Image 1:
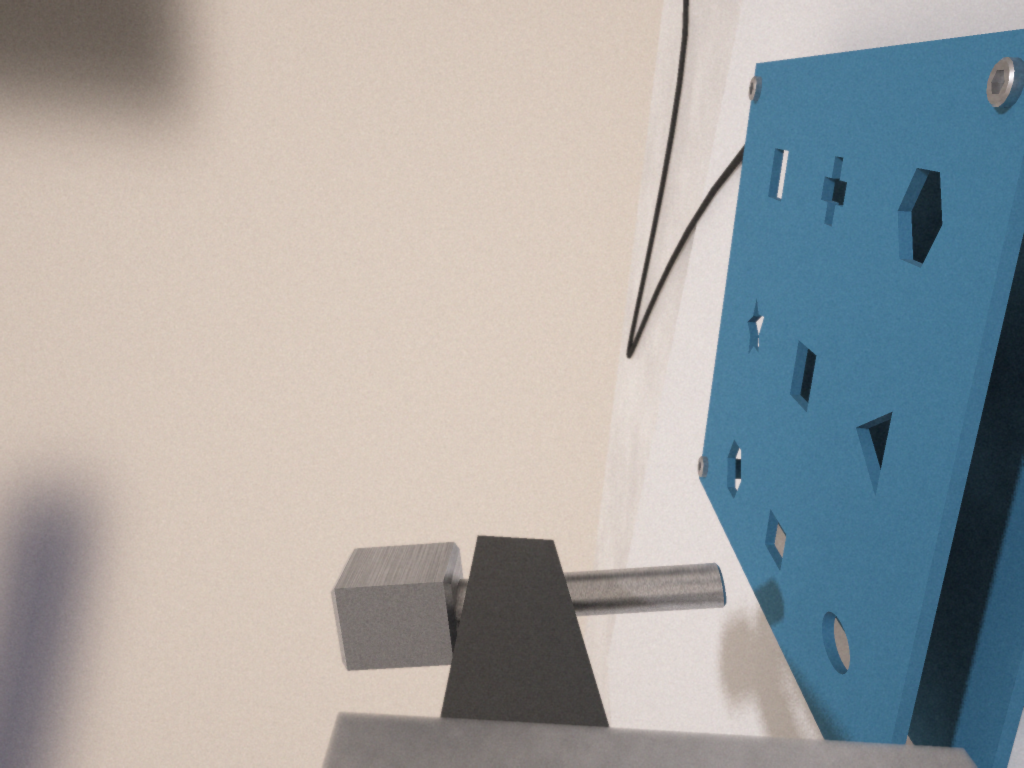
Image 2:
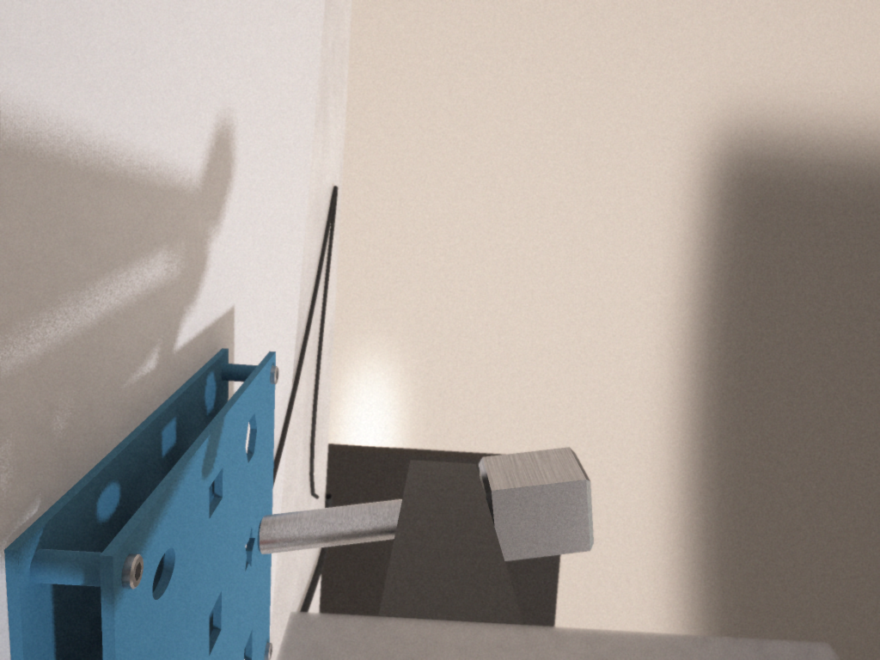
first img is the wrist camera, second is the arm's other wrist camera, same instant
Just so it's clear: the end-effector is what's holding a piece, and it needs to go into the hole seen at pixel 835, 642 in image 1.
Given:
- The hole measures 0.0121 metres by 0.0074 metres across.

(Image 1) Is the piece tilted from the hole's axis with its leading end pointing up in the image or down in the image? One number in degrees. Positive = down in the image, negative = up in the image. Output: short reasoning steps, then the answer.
Leading end at (721, 584)
50 mm back along its center line: (425, 603)
If it were straight, that would be at (421, 566)
The difference has a component of 36.2 px down in the image
At about 6.09 px/mm, that's 36.2 / 6.09 = 5.9 mm
Its back end leans asin(5.9 / 50) = 7° that way, so its leading end points up in the image
So: -7

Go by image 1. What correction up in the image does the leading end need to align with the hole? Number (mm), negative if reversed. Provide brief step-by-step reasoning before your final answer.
Leading end at (721, 584), hole at (835, 642)
Gap along the axis ≈ 13.8 mm
Pushed straight in, it lands at (803, 589)
Its miss has a component of 50.6 px up in the image
Scale that way ≈ 6.49 px/mm
Offset = 50.6 / 6.49 = 7.8 mm
So: -7.8

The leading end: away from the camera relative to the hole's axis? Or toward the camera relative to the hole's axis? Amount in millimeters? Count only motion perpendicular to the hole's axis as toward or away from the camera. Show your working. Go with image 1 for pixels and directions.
Image 1: leading end at (721, 584), hole at (835, 642)
Image 2: leading end at (261, 534), hole at (164, 573)
Let g be the gap along the axis, d the offset away from image 1's camera, and s the offset downward in image 1
s ≈ -7.8 mm
In image 1 it looks 17.7 mm out along the axis: 0.94 g + 0.35 d + 0.01 s = 17.7
In image 2 it looks -8.2 mm across the axis (down is positive): -0.87 d - 0.48 s = -8.2
Solving: g = 13.8 mm, d = 13.7 mm
So: Away, 13.7 mm

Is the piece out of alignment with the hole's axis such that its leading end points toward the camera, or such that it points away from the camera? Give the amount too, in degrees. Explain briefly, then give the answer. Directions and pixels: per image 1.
If it were straight, the piece would be seen about 76° from end-on
It's seen about 83° from end-on
Its back end leans 83 - 76 = 7° away from the camera, so its leading end points toward the camera
So: Toward, 7°
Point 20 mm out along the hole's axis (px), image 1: (703, 634)
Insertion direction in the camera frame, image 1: [1.00, 0.06, 0.02]
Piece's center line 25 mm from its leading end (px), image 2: (389, 519)
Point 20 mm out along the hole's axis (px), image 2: (277, 579)
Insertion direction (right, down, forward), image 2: [-1.00, -0.06, -0.02]
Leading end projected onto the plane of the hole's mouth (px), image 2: (191, 530)
